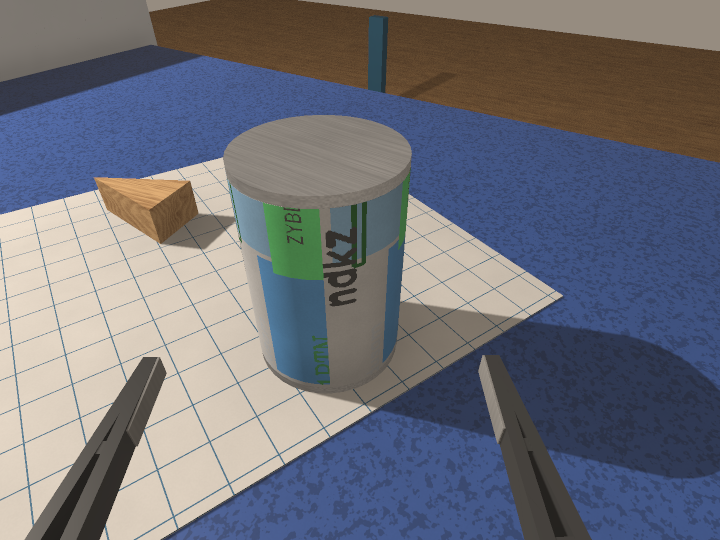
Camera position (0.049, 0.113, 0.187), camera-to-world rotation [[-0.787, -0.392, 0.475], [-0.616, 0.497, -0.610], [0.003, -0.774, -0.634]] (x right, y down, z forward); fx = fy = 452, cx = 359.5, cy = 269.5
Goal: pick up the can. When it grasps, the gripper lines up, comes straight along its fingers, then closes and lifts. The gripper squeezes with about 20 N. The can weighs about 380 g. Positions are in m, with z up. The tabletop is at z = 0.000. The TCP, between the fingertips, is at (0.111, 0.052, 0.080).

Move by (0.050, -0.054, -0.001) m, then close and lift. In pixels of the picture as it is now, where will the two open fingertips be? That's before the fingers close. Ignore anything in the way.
(209, 229) and (430, 228)

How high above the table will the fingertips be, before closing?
0.079 m

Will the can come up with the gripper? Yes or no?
Yes

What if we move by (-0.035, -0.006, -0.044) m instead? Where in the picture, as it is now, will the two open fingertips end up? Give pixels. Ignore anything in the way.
(277, 490) and (562, 488)

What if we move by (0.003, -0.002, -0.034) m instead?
(190, 418) and (457, 416)
